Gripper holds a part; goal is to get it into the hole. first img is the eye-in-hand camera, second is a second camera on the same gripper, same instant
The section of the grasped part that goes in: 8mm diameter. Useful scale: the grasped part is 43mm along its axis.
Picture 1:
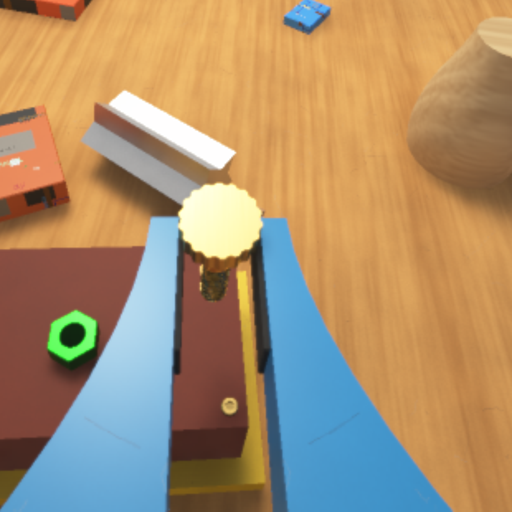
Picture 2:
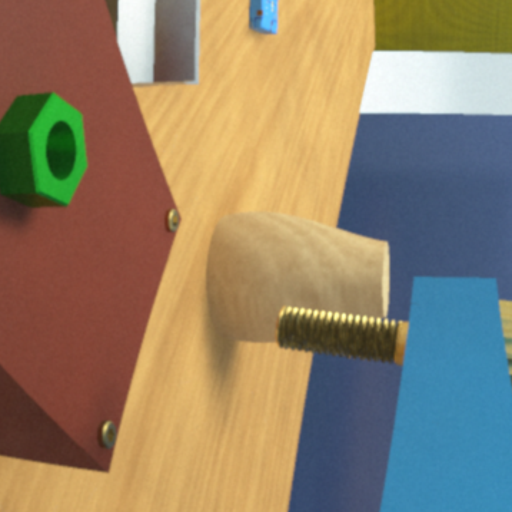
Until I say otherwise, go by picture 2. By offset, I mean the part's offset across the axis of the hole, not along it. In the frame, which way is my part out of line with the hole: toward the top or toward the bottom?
bottom

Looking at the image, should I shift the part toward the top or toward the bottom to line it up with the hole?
Shift it toward the top of the image.

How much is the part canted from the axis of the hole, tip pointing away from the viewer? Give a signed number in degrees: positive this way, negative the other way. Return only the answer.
5

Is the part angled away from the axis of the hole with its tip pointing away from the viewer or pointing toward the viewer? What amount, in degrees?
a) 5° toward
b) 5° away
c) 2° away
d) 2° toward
b

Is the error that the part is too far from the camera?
Yes

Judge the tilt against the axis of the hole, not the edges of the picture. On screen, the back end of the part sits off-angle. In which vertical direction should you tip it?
Up

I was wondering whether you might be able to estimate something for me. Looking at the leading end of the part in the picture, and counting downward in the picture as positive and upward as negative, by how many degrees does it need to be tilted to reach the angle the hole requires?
+6°
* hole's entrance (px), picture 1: (72, 334)
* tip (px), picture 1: (213, 289)
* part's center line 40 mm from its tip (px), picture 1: (220, 226)
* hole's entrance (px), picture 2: (61, 150)
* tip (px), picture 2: (282, 326)
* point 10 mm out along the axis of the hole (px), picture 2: (120, 148)
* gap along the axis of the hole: 25.7 mm
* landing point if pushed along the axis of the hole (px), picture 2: (153, 321)
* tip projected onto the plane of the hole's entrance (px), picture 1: (210, 328)
